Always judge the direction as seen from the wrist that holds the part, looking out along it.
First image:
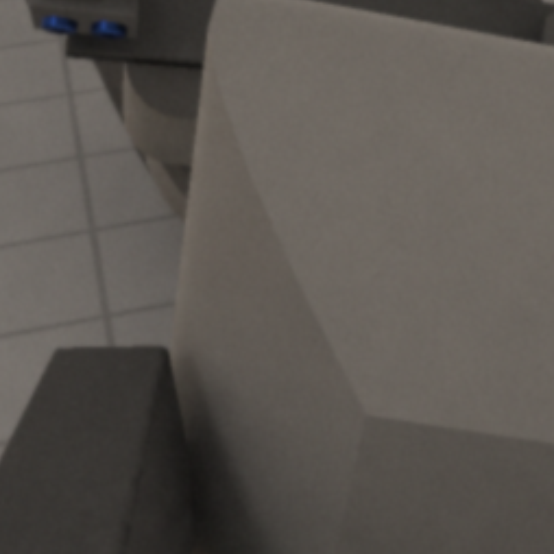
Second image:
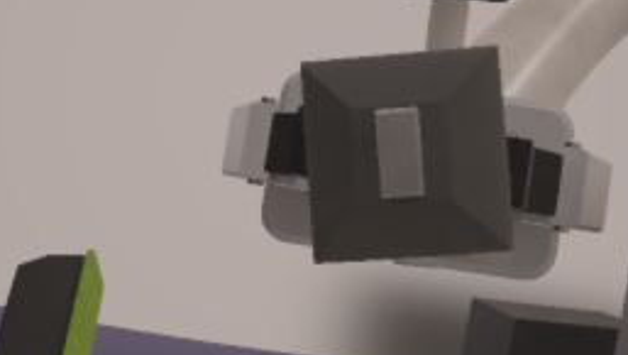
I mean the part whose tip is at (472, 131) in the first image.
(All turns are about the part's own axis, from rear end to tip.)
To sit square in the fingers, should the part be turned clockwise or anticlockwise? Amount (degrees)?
13 degrees anticlockwise

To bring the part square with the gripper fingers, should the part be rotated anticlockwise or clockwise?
Anticlockwise

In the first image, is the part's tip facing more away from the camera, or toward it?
Away
